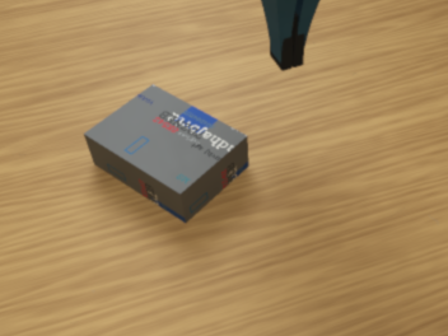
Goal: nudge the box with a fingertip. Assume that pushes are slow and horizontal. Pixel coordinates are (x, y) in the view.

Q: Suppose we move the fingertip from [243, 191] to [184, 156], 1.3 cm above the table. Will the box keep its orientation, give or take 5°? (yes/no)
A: yes
